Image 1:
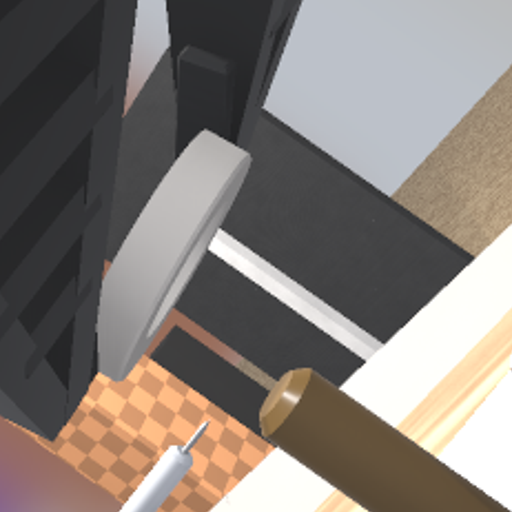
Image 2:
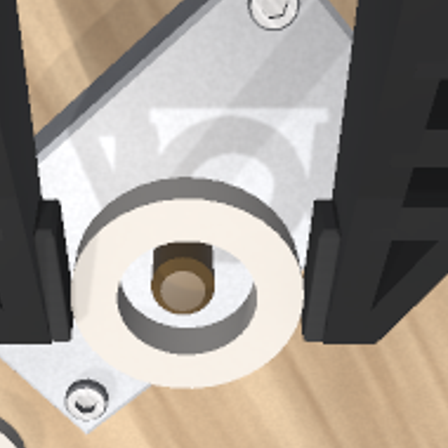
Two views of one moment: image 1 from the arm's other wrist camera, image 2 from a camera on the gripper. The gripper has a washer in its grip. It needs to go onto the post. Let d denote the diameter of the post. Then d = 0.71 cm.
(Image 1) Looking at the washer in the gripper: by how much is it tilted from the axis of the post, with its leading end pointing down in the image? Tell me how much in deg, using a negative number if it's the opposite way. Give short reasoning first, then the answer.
Leading end at [187, 269]
10 mm back along its center line: [80, 207]
If it were straight, that would be at [85, 197]
The difference has a component of 10.3 px down in the image
At about 12.46 px/mm, that's 10.3 / 12.46 = 0.8 mm
Its back end leans asin(0.8 / 10) = 5° that way, so its leading end points up in the image
So: -5
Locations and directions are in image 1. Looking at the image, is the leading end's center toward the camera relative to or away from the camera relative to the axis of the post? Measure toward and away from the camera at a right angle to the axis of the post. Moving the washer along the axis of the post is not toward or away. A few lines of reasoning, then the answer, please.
Image 1: leading end at [187, 269], post at [275, 394]
Image 2: leading end at [187, 274], post at [182, 291]
Let g be the gap along the axis, d the offset away from image 1's camera, and s the offset downward in image 1
s ≈ -4.2 mm
In image 1 it looks 11.1 mm out along the axis: 0.98 g + 0.2 d = 11.1
In image 2 it looks -1.6 mm out along the axis: 0.45 g + 0.75 d + 0.48 s = -1.6
Solving: g = 12.8 mm, d = -7.1 mm
So: Toward
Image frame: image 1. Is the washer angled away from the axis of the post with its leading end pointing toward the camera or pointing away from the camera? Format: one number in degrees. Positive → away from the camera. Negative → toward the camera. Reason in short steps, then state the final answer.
If it were straight, the washer would be seen about 86° from end-on
It's seen about 94° from end-on
Its back end leans 94 - 86 = 8° away from the camera, so its leading end points toward the camera
So: -8
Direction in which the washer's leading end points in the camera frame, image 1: [0.86, 0.50, -0.14]
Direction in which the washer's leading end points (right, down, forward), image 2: [0.00, -0.55, 0.84]
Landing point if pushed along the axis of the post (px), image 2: [187, 222]
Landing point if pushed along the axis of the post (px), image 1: [319, 363]
